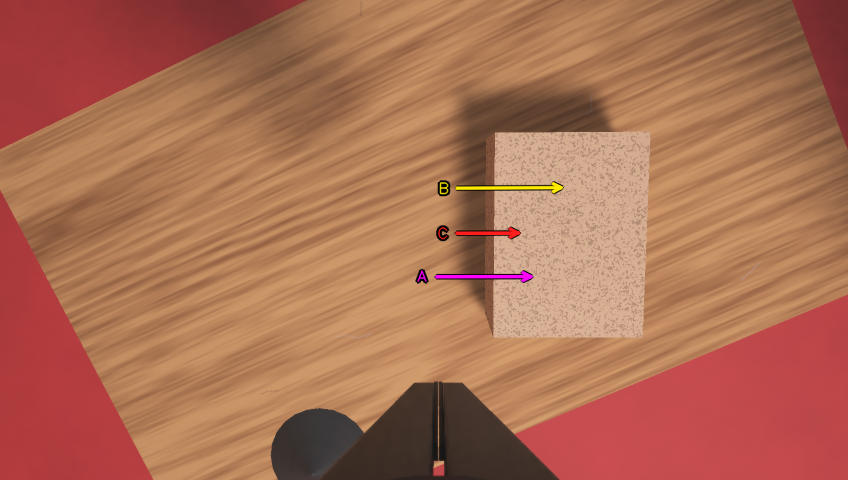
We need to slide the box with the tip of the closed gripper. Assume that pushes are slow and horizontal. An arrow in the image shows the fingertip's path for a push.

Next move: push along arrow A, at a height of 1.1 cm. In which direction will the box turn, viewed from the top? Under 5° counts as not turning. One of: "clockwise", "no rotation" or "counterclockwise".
counterclockwise
